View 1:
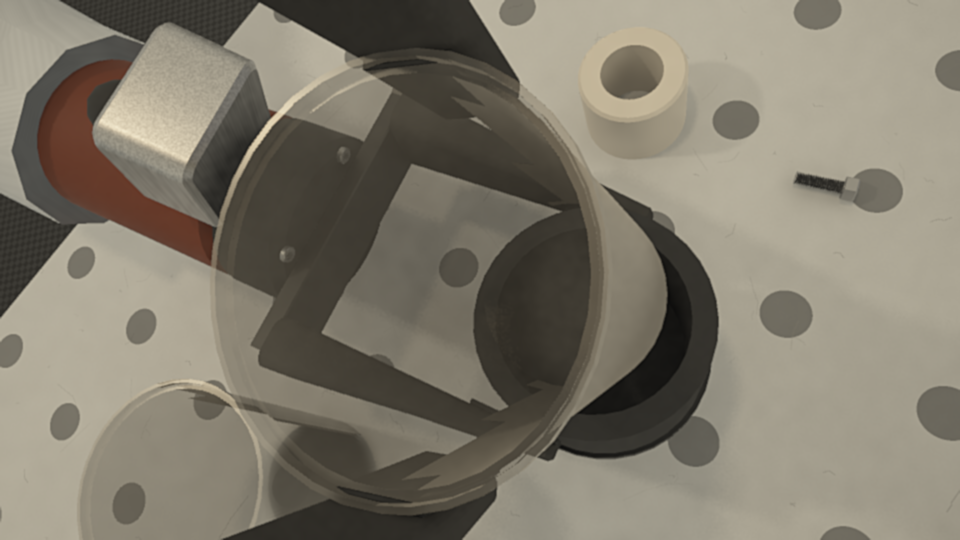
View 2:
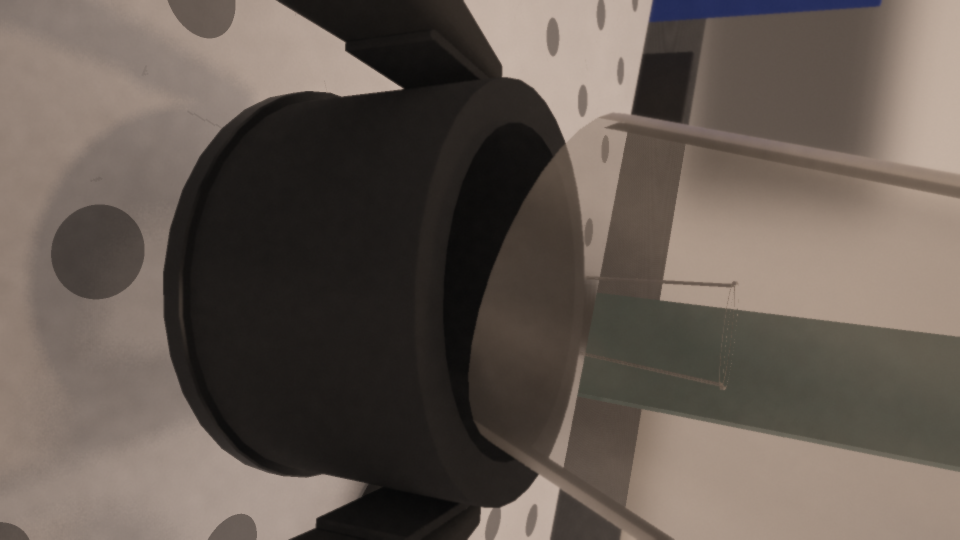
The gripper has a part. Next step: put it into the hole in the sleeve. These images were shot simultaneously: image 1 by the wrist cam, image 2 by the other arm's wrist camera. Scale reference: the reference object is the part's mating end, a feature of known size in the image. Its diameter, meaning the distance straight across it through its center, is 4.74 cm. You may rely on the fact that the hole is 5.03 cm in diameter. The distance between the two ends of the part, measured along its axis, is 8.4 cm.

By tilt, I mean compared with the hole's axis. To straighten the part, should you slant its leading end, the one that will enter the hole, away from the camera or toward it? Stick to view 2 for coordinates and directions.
toward
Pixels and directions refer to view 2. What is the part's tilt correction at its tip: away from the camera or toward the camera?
The tip needs 4° toward the camera.
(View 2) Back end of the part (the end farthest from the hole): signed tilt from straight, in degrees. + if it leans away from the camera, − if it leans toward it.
-4°
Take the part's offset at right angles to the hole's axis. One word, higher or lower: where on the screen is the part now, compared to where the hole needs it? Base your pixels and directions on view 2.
higher
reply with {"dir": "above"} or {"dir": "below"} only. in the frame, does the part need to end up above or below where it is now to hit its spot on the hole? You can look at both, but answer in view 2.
{"dir": "below"}
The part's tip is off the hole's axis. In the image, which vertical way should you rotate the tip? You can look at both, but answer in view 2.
Down
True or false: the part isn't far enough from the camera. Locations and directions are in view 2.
True
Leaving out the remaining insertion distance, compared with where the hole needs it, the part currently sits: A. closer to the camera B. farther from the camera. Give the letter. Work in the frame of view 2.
A
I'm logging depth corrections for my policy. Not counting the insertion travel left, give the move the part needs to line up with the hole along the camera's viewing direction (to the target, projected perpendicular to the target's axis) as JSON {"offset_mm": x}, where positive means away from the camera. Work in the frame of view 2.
{"offset_mm": 5.4}
